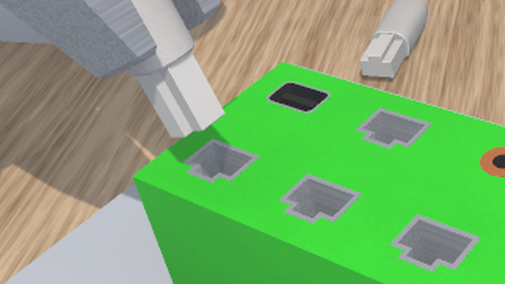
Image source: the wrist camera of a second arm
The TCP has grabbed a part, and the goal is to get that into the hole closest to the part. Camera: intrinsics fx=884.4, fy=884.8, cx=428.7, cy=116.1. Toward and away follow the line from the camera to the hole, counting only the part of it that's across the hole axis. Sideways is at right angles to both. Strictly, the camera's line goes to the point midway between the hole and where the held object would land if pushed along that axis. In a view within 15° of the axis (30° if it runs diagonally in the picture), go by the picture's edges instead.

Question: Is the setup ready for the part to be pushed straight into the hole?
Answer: Not yet. Swing the part's upper end 11.4° right and 16.3° closer to the camera, pivoting on its tip. Shift the part 2 mm right and 2 mm farther from the camera. Then slide it straight in.
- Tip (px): (197, 123)
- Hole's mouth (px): (221, 159)
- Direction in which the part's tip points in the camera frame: [0.38, 0.85, 0.38]
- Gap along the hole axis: 12 mm
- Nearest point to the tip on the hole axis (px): (208, 116)
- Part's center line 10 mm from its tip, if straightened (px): (185, 83)
